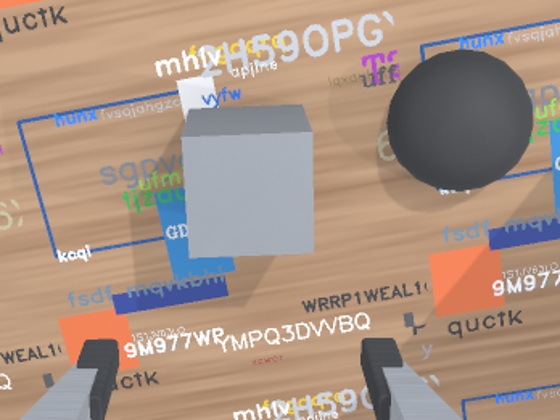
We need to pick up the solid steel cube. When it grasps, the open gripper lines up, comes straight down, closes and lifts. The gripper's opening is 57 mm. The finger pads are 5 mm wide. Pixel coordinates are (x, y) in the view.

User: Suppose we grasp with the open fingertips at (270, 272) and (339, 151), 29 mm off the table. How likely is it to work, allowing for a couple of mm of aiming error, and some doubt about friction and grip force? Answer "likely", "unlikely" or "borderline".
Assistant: unlikely
